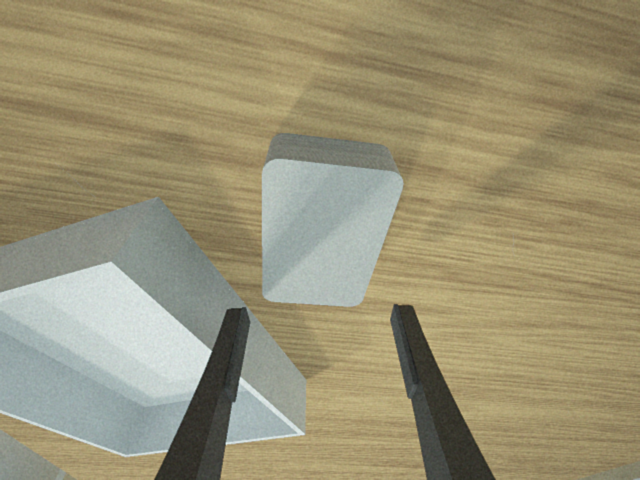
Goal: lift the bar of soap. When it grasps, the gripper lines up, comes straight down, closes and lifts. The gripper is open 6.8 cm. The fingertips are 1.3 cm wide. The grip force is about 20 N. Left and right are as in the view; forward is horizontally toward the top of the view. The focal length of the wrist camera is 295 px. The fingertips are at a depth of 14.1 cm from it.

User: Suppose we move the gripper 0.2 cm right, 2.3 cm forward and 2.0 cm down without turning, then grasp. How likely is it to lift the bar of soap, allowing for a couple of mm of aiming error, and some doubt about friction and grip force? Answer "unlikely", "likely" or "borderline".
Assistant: likely
